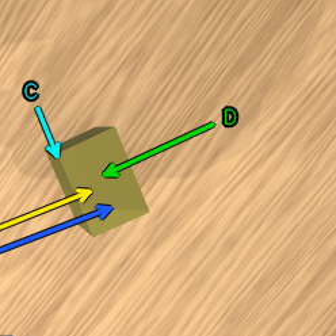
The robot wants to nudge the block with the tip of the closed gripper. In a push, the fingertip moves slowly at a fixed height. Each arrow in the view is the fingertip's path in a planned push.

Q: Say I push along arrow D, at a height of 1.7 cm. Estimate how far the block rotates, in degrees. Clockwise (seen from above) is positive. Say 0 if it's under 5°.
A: 0
